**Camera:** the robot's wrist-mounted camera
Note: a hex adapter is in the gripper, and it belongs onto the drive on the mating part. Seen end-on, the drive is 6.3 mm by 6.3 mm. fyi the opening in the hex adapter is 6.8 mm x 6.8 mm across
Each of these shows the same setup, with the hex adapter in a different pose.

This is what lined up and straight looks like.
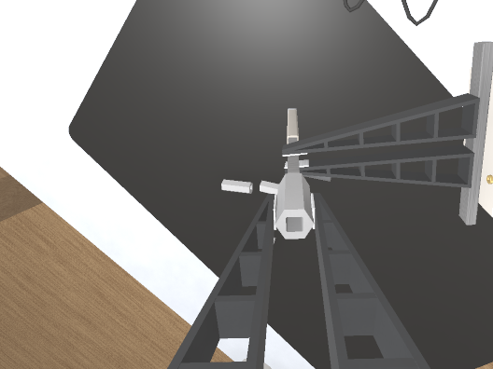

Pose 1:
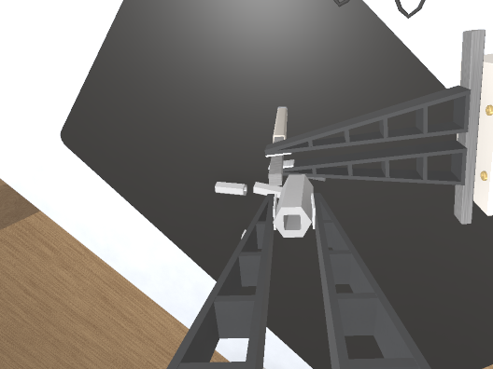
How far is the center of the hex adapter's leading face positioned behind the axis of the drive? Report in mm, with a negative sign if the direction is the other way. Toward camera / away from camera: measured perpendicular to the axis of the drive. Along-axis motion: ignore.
+3.2
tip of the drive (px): (275, 179)
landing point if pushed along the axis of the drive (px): (297, 186)

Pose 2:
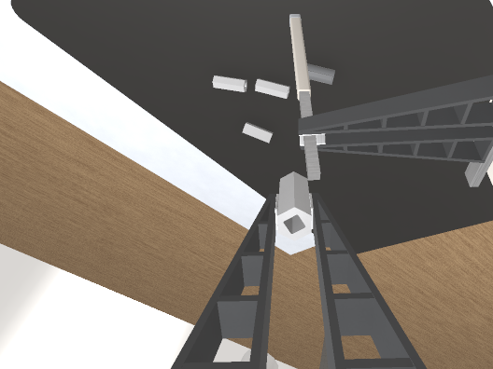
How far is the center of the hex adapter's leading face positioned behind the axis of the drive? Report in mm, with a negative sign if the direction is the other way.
-3.5
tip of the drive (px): (314, 176)
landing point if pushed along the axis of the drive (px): (292, 174)

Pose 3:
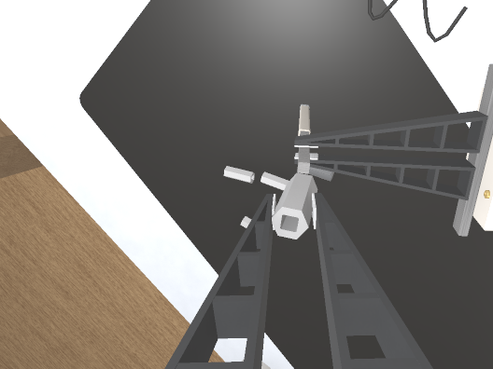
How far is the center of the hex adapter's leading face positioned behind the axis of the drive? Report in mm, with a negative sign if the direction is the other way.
+2.2
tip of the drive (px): (303, 167)
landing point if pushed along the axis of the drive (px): (302, 171)

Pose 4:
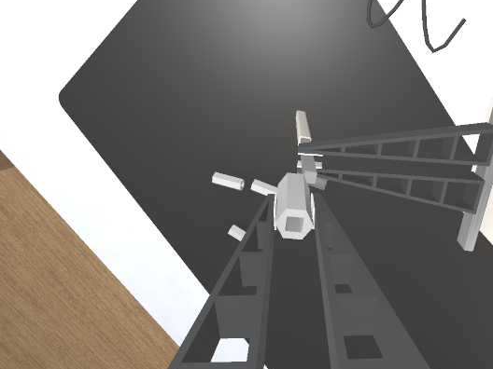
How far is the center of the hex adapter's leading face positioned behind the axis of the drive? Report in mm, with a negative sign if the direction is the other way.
+1.2
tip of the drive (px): (310, 177)
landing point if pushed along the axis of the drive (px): (293, 181)

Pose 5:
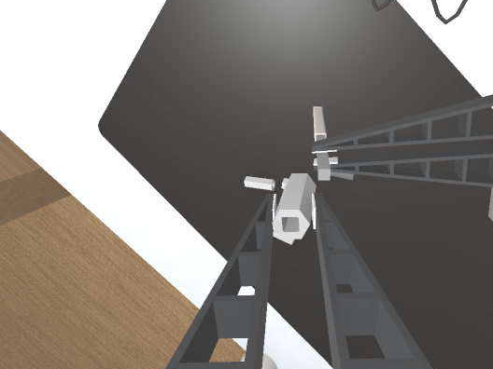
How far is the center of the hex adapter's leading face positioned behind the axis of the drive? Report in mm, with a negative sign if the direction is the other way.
+0.2
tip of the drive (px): (324, 174)
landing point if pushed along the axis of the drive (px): (301, 175)

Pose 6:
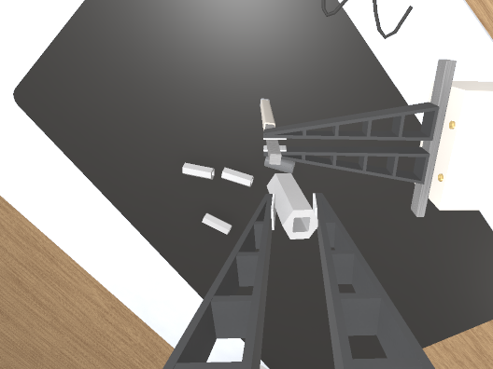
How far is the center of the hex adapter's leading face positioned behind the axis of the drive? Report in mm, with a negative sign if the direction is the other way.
+3.7
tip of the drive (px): (275, 159)
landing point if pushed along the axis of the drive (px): (277, 165)

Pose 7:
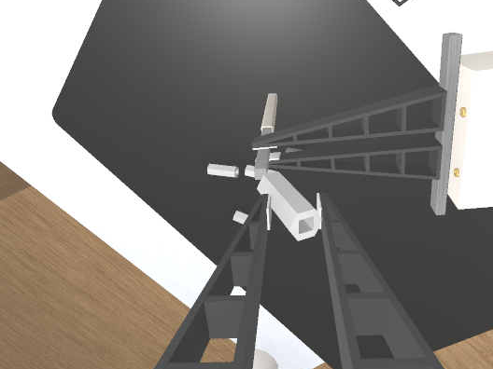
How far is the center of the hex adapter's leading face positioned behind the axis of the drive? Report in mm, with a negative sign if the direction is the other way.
-1.7
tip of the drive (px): (260, 174)
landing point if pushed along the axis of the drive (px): (272, 172)
